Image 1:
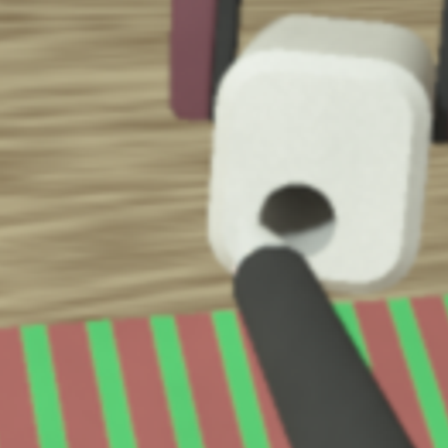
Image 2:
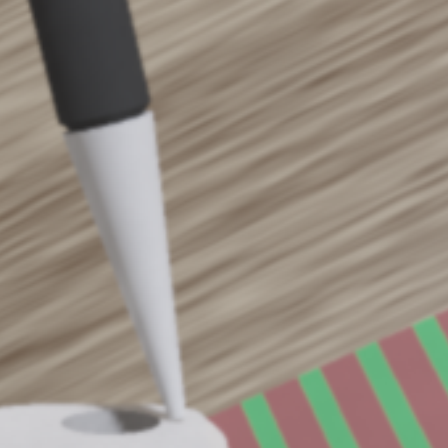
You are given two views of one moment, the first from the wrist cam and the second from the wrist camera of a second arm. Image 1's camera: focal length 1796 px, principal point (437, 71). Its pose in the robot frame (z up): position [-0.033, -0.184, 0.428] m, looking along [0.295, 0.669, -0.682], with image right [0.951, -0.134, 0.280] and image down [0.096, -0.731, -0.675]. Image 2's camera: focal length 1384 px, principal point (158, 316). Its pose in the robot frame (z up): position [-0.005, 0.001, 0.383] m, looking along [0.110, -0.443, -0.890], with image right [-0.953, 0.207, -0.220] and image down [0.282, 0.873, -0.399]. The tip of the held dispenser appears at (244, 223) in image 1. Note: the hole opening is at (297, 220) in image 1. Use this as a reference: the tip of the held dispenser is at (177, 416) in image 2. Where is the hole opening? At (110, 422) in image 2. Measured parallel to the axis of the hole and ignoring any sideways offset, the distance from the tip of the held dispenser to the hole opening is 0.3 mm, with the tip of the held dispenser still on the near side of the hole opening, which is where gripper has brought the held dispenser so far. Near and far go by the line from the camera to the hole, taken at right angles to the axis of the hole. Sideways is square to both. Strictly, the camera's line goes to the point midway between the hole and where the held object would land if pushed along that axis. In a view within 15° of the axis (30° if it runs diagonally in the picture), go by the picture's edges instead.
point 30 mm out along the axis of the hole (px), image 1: (268, 295)
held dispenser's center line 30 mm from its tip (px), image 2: (103, 109)
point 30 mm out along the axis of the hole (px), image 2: (108, 103)
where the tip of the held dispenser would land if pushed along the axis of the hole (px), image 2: (177, 419)
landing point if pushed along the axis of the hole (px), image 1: (244, 222)

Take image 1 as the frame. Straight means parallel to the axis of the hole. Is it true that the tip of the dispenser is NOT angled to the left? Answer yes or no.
no

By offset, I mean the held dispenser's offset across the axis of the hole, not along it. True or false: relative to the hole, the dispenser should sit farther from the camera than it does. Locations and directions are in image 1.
False

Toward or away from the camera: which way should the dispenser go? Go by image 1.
Toward the camera

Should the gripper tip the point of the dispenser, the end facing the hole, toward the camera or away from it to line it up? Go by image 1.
Toward the camera
